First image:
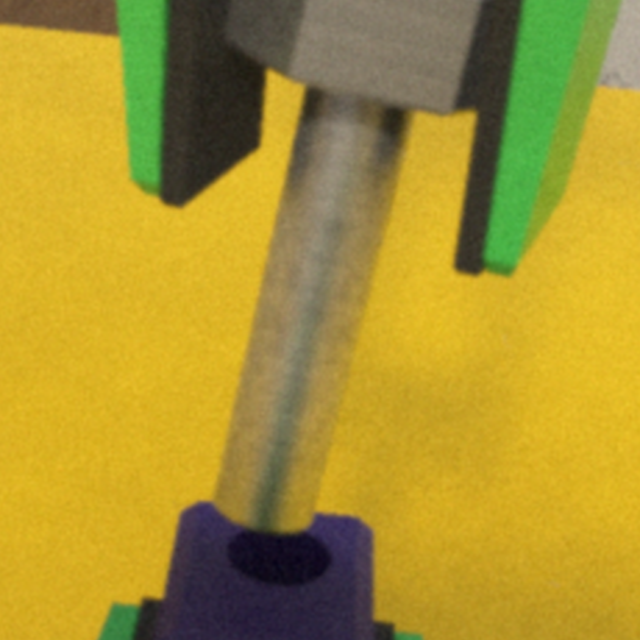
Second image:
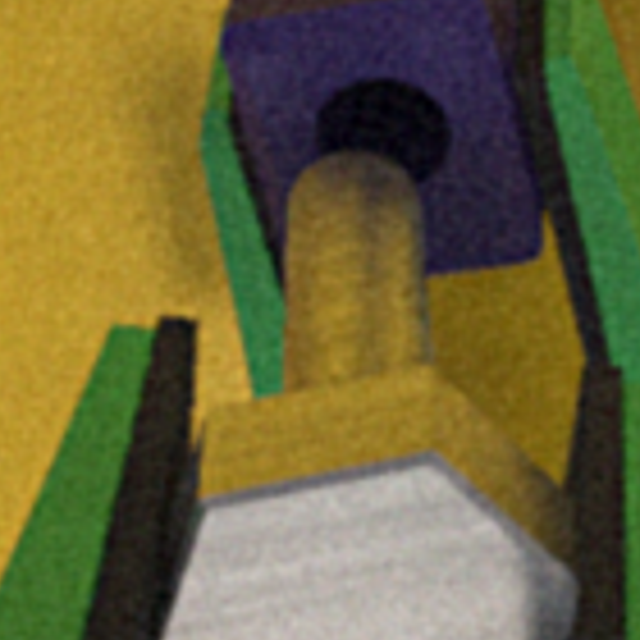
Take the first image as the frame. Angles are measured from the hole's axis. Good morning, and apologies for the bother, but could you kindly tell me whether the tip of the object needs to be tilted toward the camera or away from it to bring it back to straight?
Away

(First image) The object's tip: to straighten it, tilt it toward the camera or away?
Away, by 7°.

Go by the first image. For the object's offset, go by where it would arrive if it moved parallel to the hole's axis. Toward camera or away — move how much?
1.8 mm away from the camera.

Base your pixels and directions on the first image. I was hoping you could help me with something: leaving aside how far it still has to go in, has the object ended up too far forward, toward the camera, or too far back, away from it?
forward

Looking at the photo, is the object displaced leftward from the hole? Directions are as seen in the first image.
Yes

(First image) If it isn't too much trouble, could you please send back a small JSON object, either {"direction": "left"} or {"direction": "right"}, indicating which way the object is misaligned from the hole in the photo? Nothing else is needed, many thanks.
{"direction": "left"}

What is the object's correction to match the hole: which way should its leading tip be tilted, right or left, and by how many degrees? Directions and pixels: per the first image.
Right, 7 degrees

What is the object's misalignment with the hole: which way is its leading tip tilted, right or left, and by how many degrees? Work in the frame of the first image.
Left, 7 degrees
